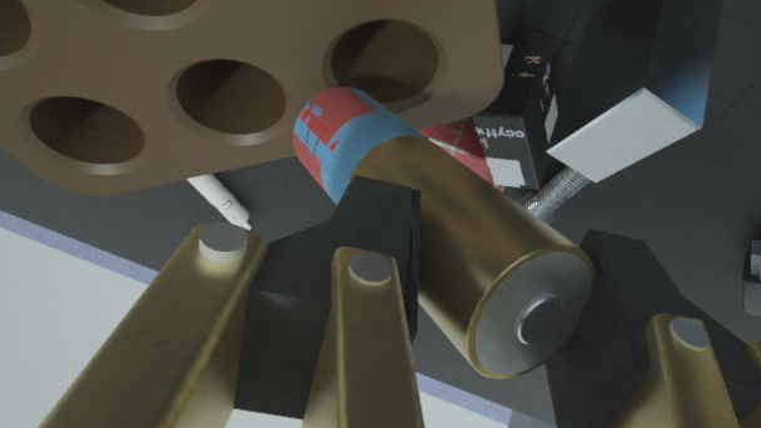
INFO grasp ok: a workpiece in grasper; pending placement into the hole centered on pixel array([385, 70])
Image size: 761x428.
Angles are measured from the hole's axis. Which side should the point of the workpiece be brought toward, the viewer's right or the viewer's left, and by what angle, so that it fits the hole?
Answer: The viewer's right, 22°
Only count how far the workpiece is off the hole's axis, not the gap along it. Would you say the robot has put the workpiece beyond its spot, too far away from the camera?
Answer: Yes
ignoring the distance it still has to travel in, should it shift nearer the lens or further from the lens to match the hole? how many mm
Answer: nearer the lens, 11.6 mm
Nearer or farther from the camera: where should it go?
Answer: nearer
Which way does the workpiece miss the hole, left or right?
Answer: left
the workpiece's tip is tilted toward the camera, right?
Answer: no
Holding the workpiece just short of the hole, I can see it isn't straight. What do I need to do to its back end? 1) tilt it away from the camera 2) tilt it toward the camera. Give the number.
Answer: 1
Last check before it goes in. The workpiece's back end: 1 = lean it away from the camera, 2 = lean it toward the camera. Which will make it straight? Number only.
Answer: 1
